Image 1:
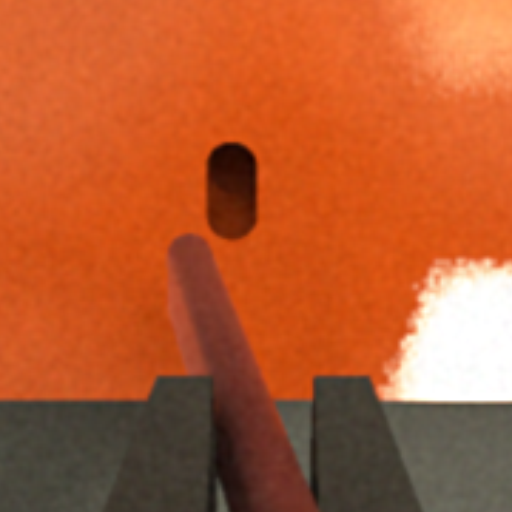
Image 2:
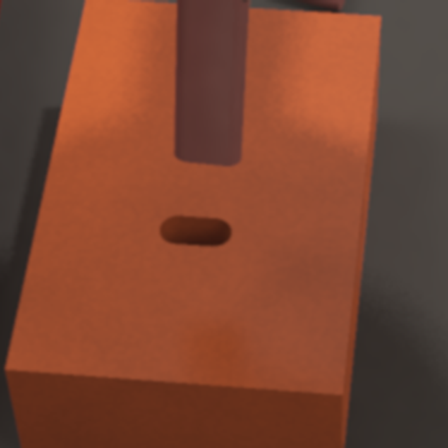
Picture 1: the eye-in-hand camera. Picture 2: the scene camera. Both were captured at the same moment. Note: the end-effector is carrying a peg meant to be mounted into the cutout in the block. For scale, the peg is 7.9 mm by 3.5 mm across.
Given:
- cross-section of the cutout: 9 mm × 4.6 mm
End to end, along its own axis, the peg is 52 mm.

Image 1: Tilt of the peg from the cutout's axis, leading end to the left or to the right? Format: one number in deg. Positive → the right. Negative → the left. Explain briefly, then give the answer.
Leading end at (189, 281)
30 mm back along its center line: (251, 458)
If it were straight, that would be at (164, 441)
The difference has a component of 88.7 px to the right
At about 16.64 px/mm, that's 88.7 / 16.64 = 5.3 mm
Its tail end leans asin(5.3 / 30) = 10° that way, so its leading end points to the left
Final answer: -10
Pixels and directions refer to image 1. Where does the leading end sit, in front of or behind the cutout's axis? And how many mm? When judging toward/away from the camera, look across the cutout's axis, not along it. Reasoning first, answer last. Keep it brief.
Image 1: leading end at (189, 281), cutout at (231, 191)
Image 2: leading end at (207, 154), cutout at (195, 231)
Let g be the gap along the axis, d the offset away from image 1's camera, and s the offset to the right in image 1
s ≈ -2.6 mm
In image 1 it looks 7.3 mm out along the axis: 0.26 g + 0.96 d + 0.04 s = 7.3
In image 2 it looks 8.7 mm out along the axis: 0.64 g - 0.23 d + 0.73 s = 8.7
Solving: g = 17.6 mm, d = 2.9 mm
Final answer: 2.9 mm behind
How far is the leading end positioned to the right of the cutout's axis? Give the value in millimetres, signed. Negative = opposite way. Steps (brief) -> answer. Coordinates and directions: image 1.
Leading end at (189, 281), cutout at (231, 191)
Gap along the axis ≈ 17.5 mm
Pushed straight in, it lands at (199, 219)
Its miss has a component of 29.0 px to the left
Scale that way ≈ 11.17 px/mm
Offset = 29.0 / 11.17 = 2.6 mm
Final answer: -2.6
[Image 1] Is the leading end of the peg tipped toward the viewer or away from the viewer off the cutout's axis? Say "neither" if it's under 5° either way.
neither
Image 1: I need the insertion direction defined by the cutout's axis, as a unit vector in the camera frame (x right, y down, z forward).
[0.00, -0.39, 0.92]
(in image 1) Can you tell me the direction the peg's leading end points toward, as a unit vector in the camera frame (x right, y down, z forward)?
[-0.17, -0.43, 0.89]
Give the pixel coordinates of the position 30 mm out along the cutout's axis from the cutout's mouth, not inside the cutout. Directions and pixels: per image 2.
(183, 57)
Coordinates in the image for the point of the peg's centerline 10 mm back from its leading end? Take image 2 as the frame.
(210, 84)
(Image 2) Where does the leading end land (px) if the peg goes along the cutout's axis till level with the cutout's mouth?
(213, 251)
